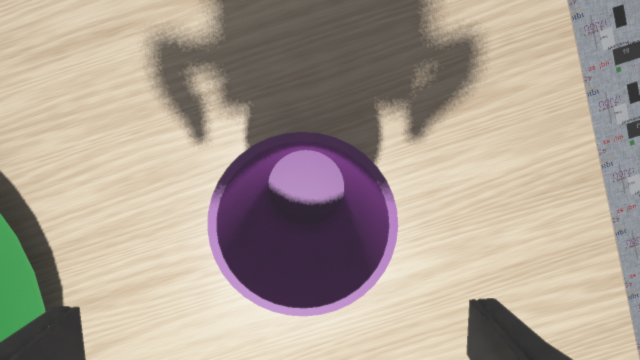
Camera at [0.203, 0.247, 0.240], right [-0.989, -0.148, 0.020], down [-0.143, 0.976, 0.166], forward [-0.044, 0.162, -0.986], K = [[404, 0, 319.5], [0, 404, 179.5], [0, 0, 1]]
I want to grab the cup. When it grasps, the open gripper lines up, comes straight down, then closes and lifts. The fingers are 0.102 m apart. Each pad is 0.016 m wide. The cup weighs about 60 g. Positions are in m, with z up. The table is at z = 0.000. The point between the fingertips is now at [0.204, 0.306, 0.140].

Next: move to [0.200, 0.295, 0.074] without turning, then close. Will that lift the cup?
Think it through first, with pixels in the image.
Open fingertips: [182, 228] and [422, 224]
Their height above the table: 0.074 m
Way in: clear.
The fingers overlap it by 0.013 m from their tips.
Width at the pads: 0.073 m
Once gripped, the pads press on it head-on.
Weight: about 60 g
Center of mass: [305, 202], 0.003 m horizontally from the middle of where it's gripped
The pads can hold that.
Answer: Yes.

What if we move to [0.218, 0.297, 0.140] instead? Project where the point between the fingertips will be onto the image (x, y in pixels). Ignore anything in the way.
[228, 293]

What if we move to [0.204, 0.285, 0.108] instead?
[293, 222]
